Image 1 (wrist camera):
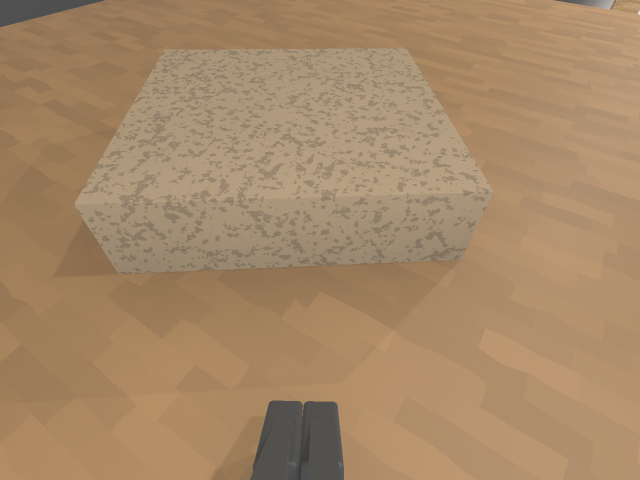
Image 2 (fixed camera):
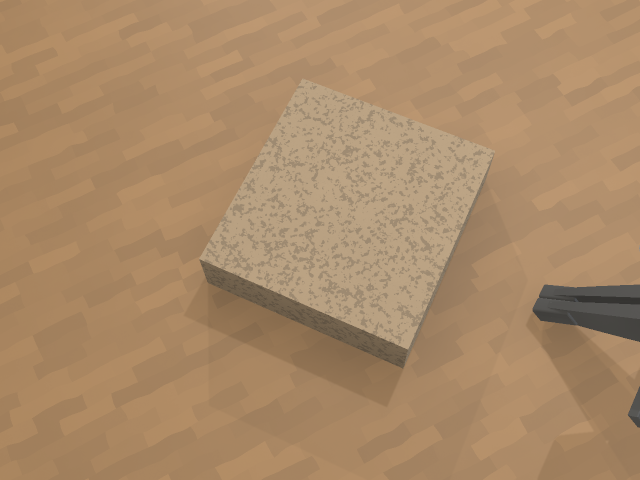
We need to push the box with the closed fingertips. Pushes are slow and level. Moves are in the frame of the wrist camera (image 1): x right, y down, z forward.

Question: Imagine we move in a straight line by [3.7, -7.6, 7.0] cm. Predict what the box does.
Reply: It slides, and turns counterclockwise by about 20° (seen from above).

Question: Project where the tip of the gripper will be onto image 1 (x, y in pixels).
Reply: [384, 196]

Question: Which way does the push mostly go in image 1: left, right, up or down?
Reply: up

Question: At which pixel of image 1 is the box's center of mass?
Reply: [290, 139]

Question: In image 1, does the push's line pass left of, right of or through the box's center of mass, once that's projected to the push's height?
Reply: Right of it

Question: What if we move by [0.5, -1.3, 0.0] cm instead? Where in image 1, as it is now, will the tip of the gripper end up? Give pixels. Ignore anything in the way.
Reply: [320, 377]

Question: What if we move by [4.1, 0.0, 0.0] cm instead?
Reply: [439, 421]

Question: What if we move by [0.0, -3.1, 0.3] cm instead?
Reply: [303, 316]
